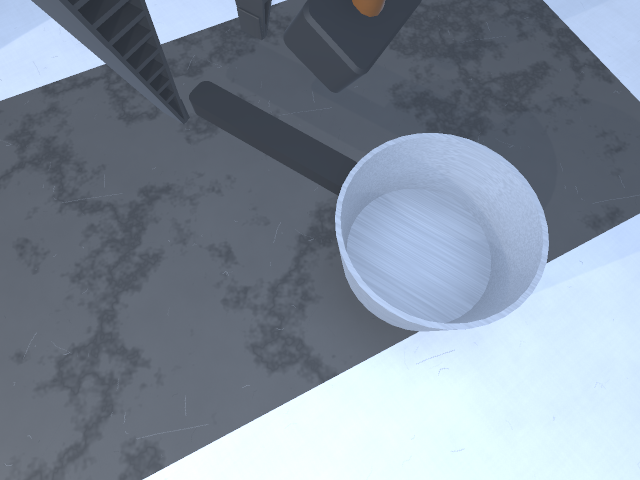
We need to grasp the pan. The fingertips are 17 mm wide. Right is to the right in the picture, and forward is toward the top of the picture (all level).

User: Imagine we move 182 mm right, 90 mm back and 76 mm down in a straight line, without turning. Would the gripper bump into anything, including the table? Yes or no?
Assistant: Yes
